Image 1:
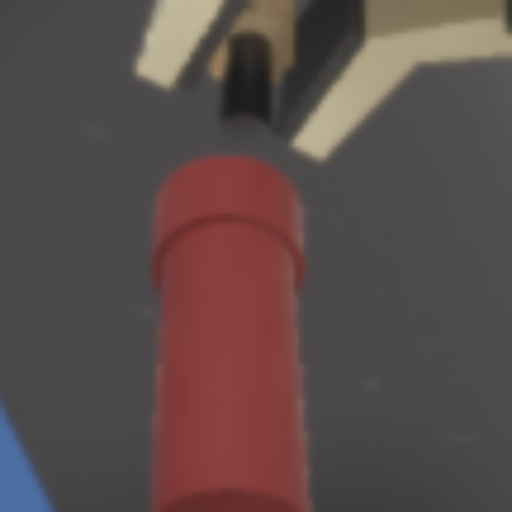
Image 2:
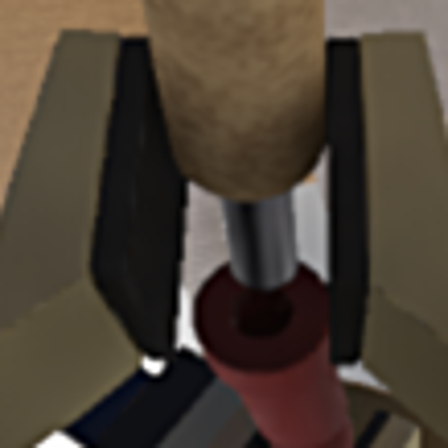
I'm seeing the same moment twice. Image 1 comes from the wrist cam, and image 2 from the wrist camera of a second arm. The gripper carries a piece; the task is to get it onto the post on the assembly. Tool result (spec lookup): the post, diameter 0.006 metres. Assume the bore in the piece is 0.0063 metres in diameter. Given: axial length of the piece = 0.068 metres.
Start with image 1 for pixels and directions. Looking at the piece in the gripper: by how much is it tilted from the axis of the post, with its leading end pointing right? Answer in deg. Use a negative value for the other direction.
-3

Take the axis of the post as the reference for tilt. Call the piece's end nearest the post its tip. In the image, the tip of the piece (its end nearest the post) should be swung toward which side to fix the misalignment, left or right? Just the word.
right

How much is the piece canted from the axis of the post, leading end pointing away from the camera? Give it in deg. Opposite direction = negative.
-4

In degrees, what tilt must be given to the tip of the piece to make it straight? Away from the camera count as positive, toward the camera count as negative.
+4°

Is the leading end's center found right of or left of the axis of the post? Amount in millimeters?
1 mm left

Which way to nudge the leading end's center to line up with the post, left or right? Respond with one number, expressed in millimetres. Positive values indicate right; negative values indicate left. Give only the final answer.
+1

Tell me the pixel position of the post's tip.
[243, 138]

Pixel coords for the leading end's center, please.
[227, 210]

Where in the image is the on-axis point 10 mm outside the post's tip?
[240, 192]

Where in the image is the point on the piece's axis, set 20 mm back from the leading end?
[228, 364]

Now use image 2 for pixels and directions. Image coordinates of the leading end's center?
[261, 311]

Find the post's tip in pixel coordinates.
[263, 259]

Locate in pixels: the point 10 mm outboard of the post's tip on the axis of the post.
[269, 304]

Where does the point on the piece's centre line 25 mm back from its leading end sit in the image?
[289, 382]

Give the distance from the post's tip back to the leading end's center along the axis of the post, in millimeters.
13

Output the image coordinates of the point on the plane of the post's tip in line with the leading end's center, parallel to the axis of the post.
[252, 253]

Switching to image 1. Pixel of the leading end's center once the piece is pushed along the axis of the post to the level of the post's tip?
[233, 138]
